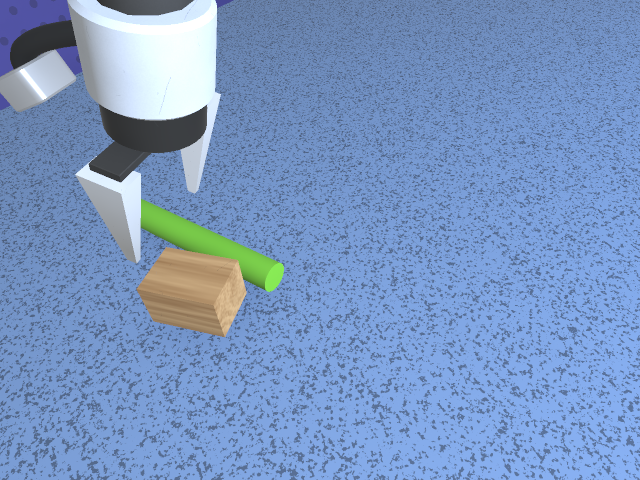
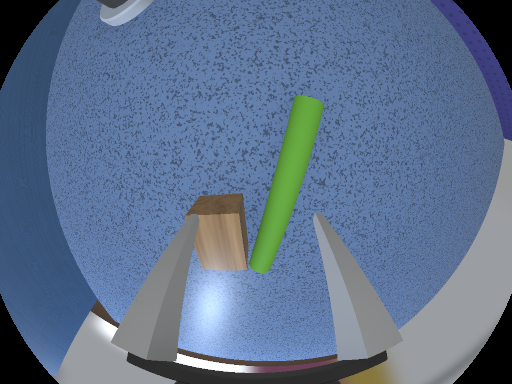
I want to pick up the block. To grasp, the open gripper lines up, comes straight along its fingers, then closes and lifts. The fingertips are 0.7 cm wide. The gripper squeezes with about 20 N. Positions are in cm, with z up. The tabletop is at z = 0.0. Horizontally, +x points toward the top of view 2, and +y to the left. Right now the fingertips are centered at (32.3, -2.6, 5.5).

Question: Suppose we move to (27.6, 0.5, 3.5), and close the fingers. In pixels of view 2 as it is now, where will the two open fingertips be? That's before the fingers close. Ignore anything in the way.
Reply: (182, 247) and (266, 250)

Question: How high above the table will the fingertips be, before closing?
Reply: 3.5 cm

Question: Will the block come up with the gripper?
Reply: Yes

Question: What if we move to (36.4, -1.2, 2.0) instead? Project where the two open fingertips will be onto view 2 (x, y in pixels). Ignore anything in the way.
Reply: (190, 152) and (289, 150)

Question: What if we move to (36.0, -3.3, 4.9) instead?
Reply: (204, 162) and (327, 162)

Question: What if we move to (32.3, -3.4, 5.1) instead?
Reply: (210, 214) and (322, 213)

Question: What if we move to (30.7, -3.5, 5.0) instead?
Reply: (214, 232) and (319, 230)
